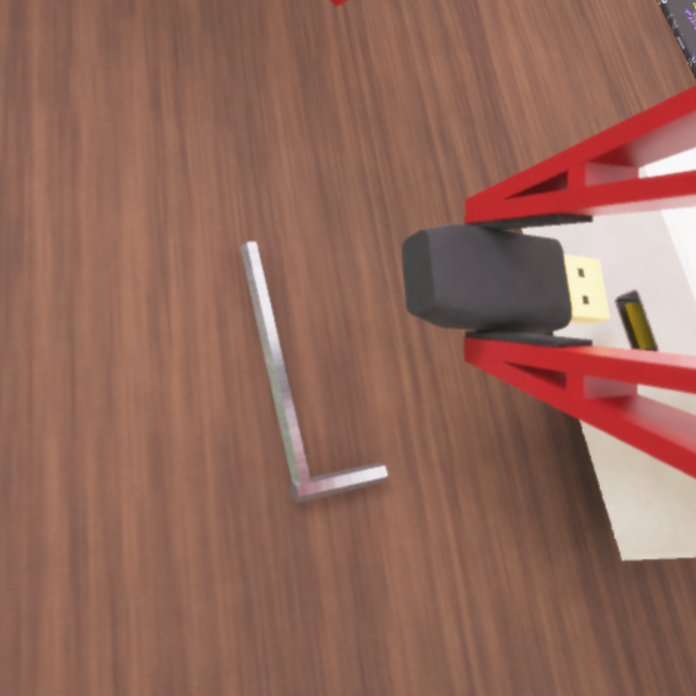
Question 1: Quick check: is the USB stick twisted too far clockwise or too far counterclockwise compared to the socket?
clockwise
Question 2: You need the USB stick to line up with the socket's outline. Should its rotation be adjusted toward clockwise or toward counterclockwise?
It should be adjusted toward counterclockwise.
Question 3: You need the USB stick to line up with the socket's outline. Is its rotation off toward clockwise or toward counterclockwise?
It's off toward clockwise.
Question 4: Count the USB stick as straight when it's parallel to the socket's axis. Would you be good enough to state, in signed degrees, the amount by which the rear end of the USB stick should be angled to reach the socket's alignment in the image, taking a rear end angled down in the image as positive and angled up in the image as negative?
+5°
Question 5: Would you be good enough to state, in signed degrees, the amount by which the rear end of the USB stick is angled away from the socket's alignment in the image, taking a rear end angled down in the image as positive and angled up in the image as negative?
-5°
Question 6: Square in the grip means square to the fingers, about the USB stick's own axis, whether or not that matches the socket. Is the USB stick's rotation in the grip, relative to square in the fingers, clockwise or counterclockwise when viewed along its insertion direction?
Counterclockwise
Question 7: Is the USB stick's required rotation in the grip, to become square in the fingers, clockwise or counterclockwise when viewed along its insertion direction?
Clockwise
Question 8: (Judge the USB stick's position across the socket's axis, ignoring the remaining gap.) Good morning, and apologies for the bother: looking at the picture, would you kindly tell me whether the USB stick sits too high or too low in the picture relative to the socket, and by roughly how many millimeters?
Too high, by 6.6 mm
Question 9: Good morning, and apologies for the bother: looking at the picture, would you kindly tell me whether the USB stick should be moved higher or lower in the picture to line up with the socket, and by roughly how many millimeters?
Lower, by 6.6 mm
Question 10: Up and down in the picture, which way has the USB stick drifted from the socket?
Up
